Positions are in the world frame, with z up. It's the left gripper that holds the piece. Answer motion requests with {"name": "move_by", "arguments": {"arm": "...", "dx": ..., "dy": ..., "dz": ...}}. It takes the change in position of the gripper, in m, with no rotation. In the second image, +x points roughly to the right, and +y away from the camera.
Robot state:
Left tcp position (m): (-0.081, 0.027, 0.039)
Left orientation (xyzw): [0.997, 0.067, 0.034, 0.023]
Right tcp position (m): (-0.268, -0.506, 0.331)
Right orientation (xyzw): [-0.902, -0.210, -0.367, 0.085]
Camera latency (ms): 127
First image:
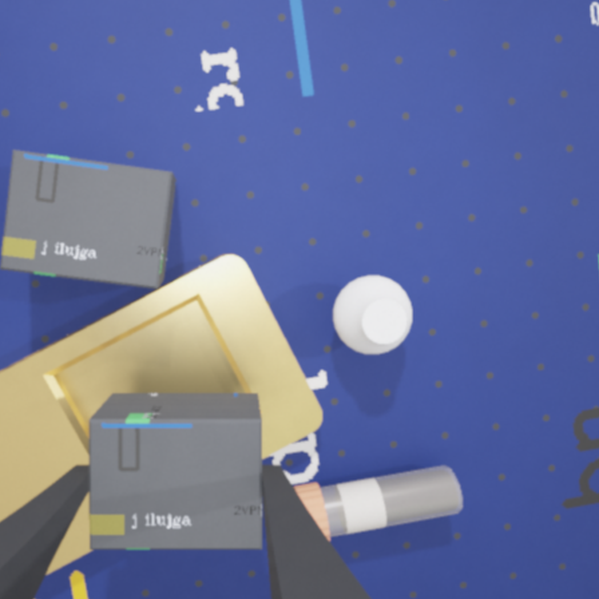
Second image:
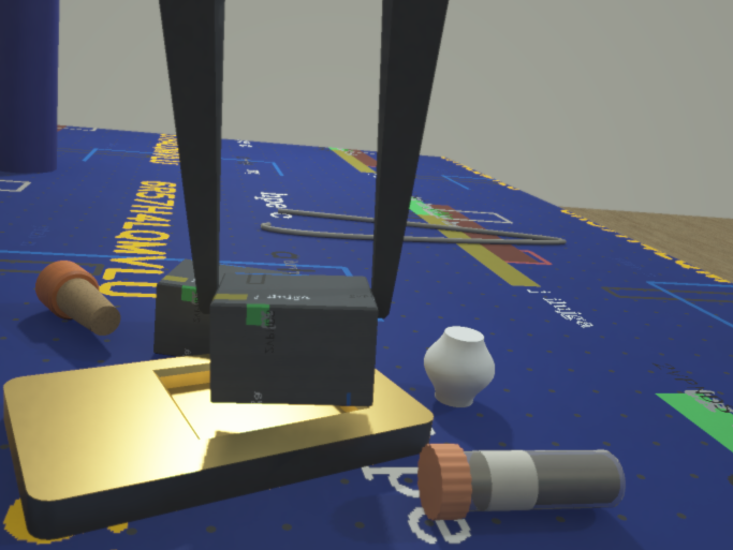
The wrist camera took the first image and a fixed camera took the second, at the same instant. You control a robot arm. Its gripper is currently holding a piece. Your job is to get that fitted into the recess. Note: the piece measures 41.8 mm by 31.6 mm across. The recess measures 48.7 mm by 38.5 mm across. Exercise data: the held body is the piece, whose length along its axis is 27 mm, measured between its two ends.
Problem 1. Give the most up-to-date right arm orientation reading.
[-0.902, -0.210, -0.367, 0.085]

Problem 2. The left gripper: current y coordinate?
0.027

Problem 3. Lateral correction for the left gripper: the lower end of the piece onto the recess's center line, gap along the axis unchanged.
{"name": "move_by", "arguments": {"arm": "left", "dx": -0.011, "dy": 0.011, "dz": 0.000}}
